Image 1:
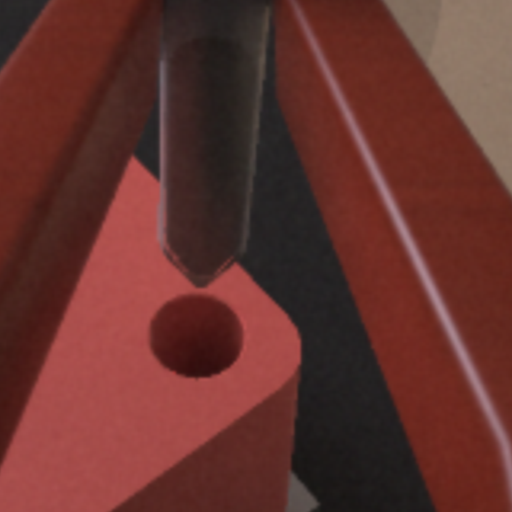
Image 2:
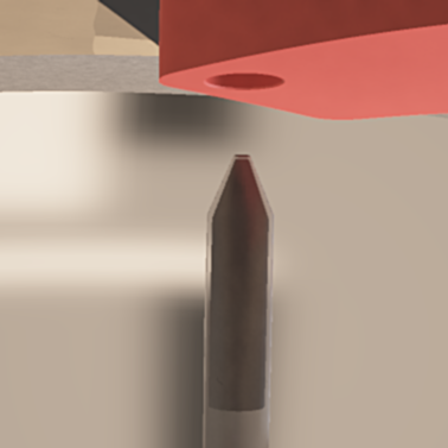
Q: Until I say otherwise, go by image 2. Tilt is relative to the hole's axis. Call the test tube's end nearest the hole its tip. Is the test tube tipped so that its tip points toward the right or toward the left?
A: Its tip points toward the right.

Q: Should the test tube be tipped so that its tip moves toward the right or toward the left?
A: Its tip should move toward the left.

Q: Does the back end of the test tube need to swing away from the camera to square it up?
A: Yes
